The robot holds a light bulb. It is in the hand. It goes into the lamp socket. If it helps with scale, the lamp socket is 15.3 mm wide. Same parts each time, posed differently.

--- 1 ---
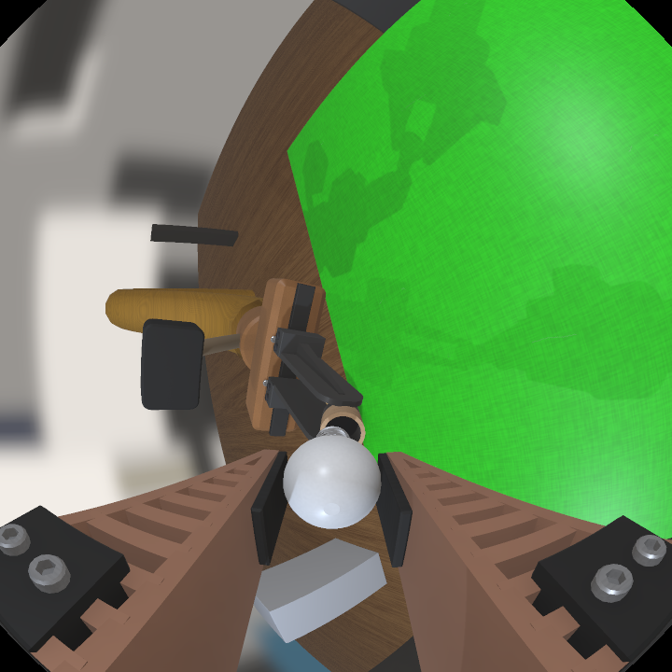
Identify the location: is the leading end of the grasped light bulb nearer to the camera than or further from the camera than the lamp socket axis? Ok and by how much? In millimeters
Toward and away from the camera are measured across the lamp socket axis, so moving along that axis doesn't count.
0 mm

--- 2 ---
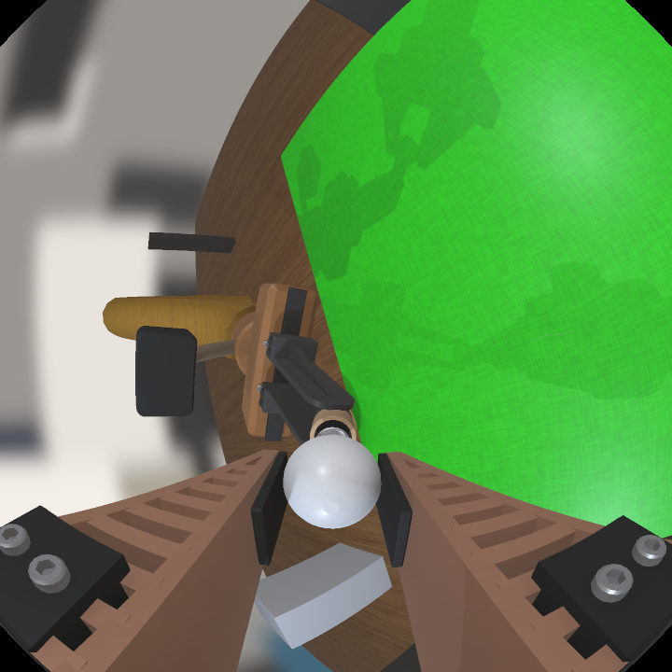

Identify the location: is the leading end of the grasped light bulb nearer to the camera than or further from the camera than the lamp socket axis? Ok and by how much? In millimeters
0 mm

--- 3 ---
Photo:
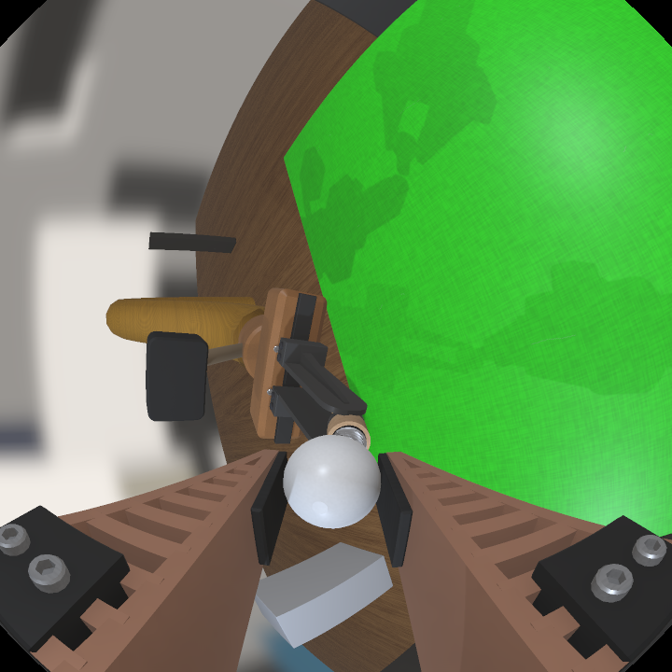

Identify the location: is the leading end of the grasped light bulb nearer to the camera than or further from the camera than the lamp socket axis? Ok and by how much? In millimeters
4 mm nearer

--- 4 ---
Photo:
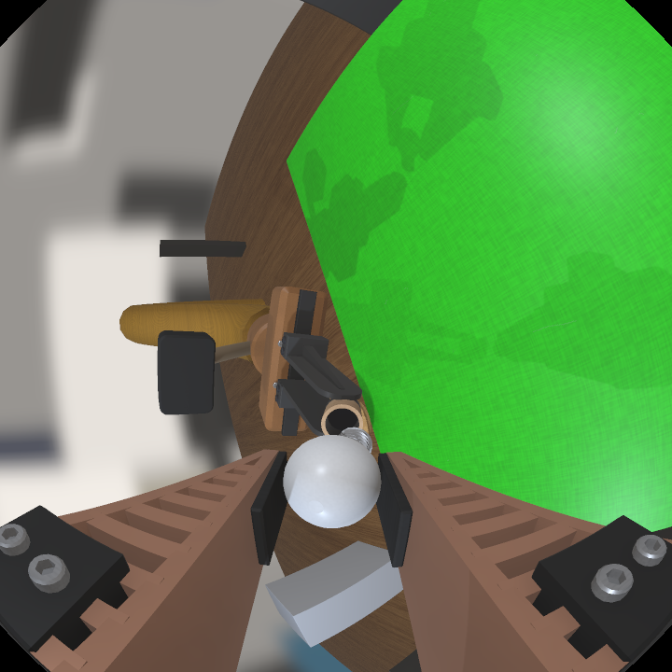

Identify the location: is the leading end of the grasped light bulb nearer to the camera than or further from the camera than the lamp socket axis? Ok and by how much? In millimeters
1 mm further

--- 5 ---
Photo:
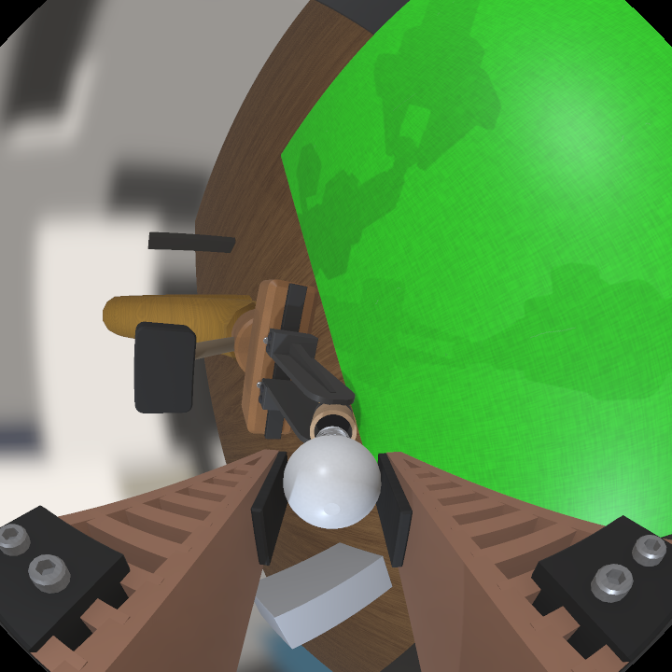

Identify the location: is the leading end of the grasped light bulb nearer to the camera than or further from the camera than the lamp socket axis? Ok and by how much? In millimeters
2 mm further

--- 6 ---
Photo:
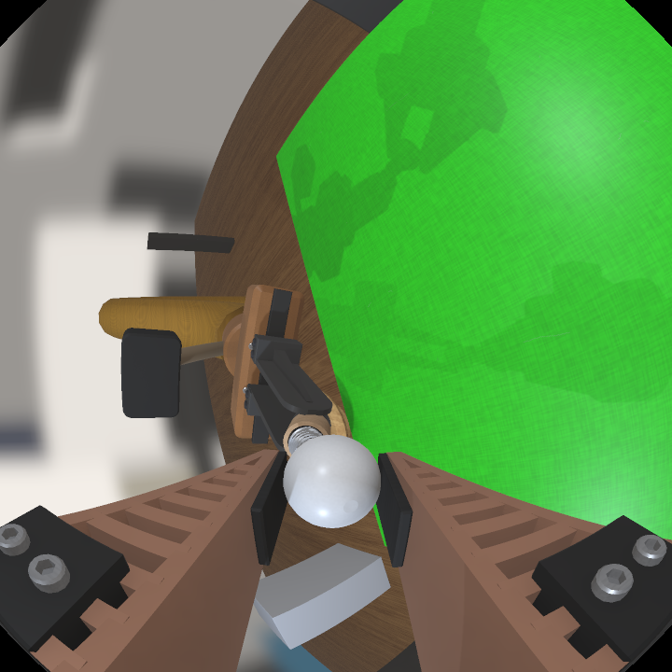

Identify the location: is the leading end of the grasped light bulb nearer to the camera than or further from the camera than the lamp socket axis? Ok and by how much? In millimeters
2 mm nearer

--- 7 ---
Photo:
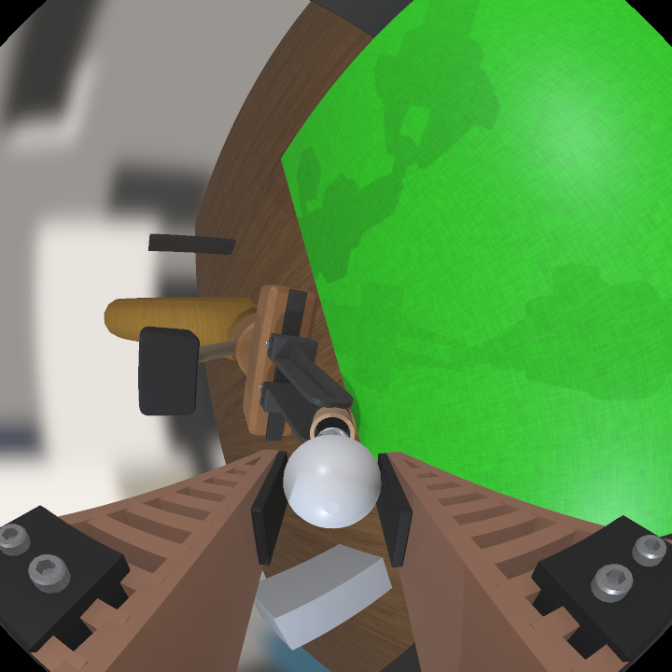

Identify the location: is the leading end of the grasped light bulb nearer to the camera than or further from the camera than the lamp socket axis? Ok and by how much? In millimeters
0 mm

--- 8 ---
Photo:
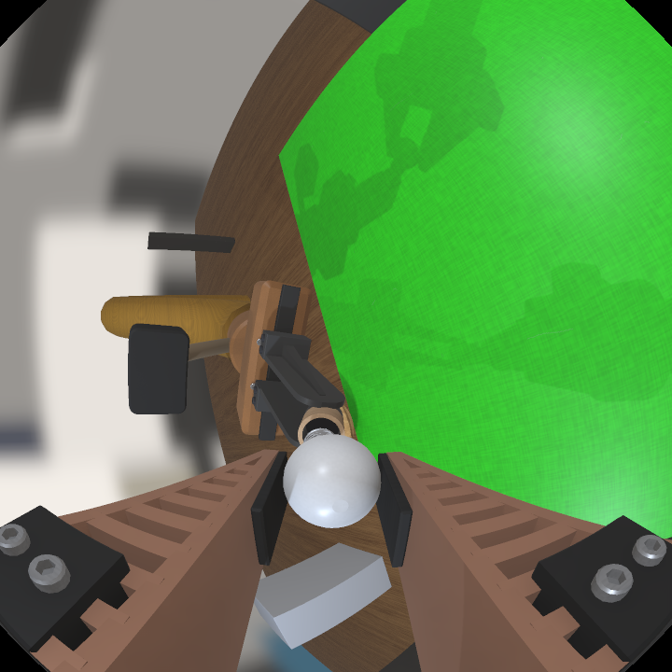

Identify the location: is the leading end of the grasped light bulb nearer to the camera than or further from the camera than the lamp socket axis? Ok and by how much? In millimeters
2 mm further
